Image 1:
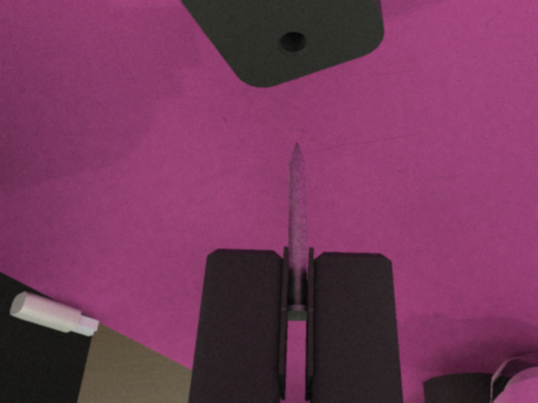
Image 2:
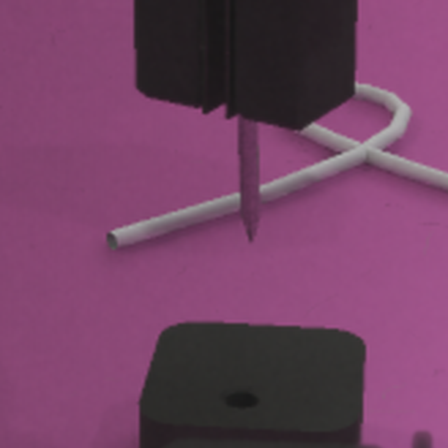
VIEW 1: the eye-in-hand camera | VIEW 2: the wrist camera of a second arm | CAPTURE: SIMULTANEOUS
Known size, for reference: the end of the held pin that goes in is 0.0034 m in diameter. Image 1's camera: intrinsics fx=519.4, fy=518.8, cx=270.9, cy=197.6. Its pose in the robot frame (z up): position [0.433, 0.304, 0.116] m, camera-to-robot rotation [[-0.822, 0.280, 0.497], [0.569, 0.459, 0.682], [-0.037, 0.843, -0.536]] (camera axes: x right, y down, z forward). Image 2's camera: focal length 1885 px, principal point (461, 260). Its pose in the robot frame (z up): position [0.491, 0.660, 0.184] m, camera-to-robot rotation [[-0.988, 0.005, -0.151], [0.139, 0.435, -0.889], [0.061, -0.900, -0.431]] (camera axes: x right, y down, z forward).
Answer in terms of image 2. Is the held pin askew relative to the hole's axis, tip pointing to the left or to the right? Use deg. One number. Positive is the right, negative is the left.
2.3
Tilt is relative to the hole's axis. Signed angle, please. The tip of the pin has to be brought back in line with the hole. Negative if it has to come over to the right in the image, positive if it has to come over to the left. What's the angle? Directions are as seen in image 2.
2.3°
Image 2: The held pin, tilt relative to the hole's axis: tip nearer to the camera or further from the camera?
further
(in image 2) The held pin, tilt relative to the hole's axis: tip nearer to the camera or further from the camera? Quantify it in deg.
further, 5.5°
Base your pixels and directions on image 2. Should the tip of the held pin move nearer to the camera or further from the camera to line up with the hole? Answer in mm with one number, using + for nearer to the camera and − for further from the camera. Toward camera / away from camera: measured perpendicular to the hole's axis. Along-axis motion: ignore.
-0.2
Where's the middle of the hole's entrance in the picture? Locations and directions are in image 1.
(293, 44)
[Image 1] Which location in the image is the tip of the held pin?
(297, 143)
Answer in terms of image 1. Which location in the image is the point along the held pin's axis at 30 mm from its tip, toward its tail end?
(297, 285)
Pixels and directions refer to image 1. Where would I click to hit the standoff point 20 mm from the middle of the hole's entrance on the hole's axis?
(292, 107)
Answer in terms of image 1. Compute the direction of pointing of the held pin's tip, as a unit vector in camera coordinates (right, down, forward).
[0.02, -0.89, 0.45]
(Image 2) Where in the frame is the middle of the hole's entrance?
(241, 397)
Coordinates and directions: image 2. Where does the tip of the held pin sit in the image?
(251, 242)
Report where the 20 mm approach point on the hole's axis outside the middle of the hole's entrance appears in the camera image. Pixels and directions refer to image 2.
(243, 294)
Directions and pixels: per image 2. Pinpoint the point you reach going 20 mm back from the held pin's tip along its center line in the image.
(248, 136)
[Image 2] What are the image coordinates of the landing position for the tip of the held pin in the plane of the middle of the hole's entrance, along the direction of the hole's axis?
(249, 397)
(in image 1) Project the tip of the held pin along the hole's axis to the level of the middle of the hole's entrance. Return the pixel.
(298, 42)
